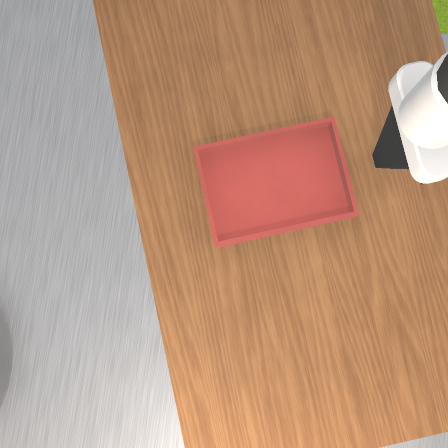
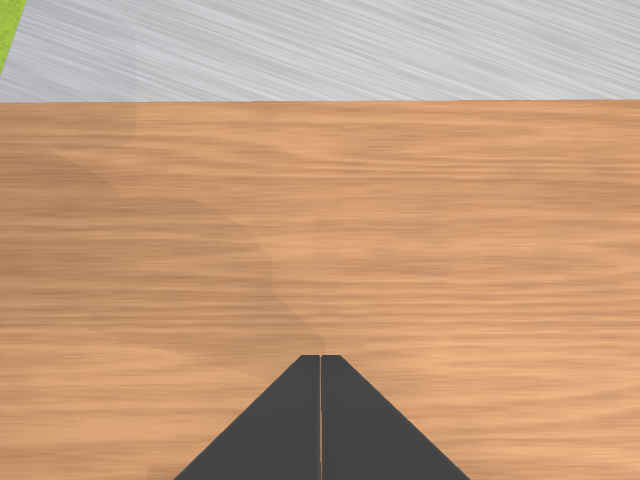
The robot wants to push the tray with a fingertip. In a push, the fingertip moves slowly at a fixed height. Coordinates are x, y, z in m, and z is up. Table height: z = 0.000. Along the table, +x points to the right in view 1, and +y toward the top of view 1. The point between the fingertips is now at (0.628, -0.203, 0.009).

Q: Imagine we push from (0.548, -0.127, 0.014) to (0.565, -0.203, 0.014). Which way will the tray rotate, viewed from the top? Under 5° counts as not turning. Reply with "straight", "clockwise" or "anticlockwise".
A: clockwise
